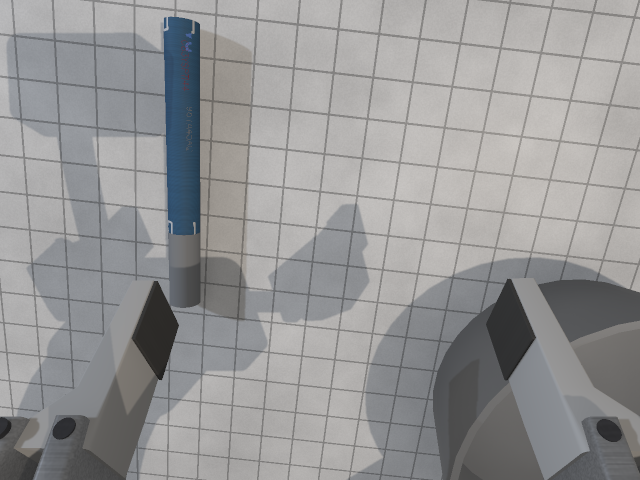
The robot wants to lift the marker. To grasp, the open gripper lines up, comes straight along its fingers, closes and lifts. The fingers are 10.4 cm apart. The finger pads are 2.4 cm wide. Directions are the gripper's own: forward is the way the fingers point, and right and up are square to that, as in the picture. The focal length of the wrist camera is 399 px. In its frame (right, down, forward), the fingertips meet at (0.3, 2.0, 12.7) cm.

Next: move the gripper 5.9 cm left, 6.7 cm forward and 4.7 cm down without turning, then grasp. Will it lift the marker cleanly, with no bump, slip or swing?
Yes.

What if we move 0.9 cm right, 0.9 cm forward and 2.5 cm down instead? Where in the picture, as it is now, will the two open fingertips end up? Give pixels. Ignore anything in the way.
(218, 322) and (493, 321)

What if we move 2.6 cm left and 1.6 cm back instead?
(66, 347) and (419, 347)

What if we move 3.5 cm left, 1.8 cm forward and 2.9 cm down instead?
(118, 310) and (373, 309)

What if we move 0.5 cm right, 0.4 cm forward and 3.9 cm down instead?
(213, 353) and (477, 353)

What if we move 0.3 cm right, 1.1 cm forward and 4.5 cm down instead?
(214, 346) and (463, 345)

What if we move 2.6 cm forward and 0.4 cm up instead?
(186, 238) and (476, 235)

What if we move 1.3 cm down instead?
(179, 325) and (485, 324)

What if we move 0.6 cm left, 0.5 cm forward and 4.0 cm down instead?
(187, 354) and (448, 354)
